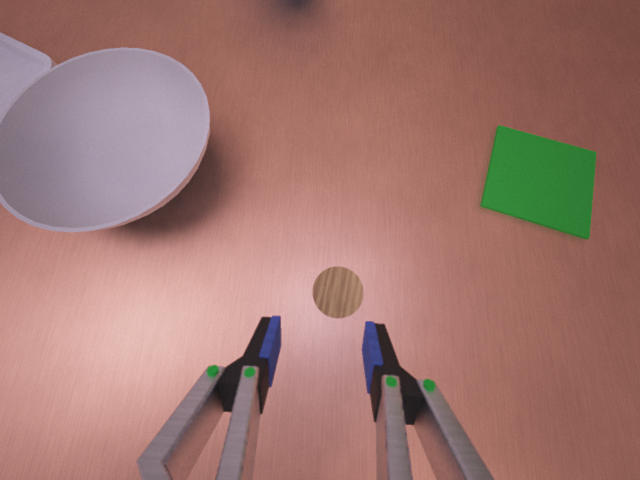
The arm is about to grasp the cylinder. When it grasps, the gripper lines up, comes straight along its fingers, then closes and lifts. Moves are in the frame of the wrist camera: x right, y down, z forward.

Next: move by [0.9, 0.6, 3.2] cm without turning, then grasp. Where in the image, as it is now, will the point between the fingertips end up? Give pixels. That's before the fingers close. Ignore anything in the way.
[335, 324]

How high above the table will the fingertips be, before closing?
1.5 cm

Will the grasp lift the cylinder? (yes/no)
no

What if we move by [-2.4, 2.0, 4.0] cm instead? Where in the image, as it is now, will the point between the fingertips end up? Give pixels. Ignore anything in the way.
[288, 340]

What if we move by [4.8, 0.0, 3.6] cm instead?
[391, 314]
